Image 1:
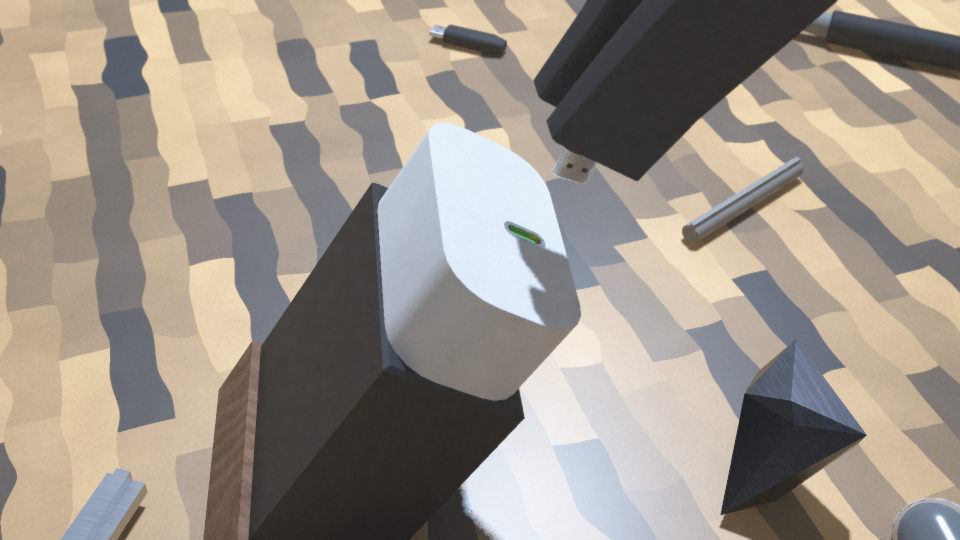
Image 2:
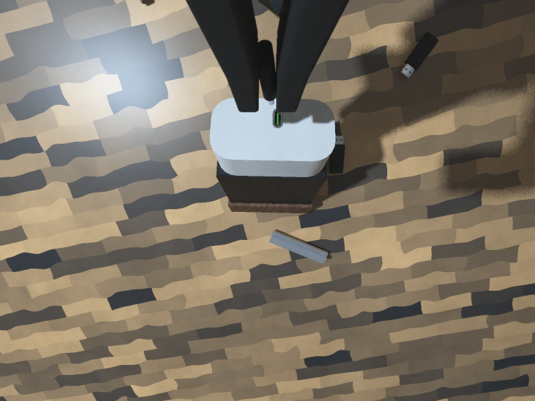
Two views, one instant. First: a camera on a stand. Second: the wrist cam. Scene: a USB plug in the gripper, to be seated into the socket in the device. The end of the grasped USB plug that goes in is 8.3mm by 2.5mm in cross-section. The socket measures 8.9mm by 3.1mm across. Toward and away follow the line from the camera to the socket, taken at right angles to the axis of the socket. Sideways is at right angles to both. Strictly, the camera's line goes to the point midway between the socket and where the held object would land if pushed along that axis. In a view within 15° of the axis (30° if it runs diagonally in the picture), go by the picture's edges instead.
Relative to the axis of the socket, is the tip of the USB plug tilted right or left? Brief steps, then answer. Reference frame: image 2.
Tip at x=271, y=96
20 mm back along its center line: x=267, y=71
If it were straight, that would be at x=272, y=64
The difference has a component of 4.5 px left
At about 2.66 px/mm, that's 4.5 / 2.66 = 1.7 mm
Its tail end leans asin(1.7 / 20) = 5° that way, so its tip points right
So: Right
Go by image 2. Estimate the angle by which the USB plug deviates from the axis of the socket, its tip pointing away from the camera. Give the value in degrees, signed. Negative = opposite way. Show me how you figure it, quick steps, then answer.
If it were straight, the USB plug would be seen about 35° from end-on
It's seen about 27° from end-on
Its tail end leans 35 - 27 = 8° toward the camera, so its tip points away from the camera
So: 8
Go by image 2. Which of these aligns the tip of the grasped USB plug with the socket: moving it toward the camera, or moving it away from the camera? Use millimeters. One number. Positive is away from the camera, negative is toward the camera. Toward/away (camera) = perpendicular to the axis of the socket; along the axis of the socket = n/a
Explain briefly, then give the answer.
Image 2: tip at x=271, y=96, socket at x=277, y=118
Image 1: tip at x=568, y=177, socket at x=524, y=234
Let g be the gap along the axis, d the offset away from image 2's camera, and s the offset to the right in image 2
s ≈ -3.5 mm
In image 2 it looks 9.0 mm out along the axis: 0.51 g + 0.86 d + 0.02 s = 9.0
In image 1 it looks 15.3 mm out along the axis: 0.88 g + 0.23 d - 0.41 s = 15.3
Solving: g = 15.4 mm, d = 1.4 mm
So: -1.4
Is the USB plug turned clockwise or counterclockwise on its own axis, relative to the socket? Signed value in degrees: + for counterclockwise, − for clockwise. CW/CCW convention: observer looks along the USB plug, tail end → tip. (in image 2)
1
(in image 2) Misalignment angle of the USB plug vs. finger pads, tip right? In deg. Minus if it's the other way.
5
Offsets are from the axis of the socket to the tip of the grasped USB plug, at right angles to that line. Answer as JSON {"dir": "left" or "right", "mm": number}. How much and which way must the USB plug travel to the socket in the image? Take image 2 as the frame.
{"dir": "right", "mm": 3.5}
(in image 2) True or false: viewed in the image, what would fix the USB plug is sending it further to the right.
True
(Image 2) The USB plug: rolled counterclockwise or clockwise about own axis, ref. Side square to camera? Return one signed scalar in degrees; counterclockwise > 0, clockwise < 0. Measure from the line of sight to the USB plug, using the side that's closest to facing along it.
-8
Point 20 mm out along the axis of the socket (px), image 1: x=578, y=168
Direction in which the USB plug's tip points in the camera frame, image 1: [-0.40, 0.76, 0.51]
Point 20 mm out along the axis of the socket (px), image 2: x=279, y=93
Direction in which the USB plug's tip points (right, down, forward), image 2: [0.09, 0.10, 0.99]
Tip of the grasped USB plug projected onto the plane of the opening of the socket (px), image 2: x=270, y=115
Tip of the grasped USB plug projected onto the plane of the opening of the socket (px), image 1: x=528, y=227
